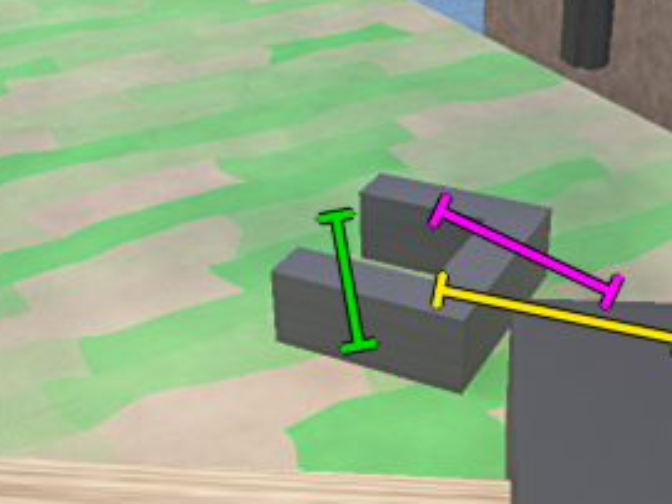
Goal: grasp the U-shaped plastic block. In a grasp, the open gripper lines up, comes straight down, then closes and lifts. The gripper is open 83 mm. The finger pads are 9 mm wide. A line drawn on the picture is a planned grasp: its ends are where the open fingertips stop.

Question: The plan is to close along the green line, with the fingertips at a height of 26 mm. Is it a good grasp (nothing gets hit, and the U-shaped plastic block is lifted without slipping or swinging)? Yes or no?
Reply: Yes
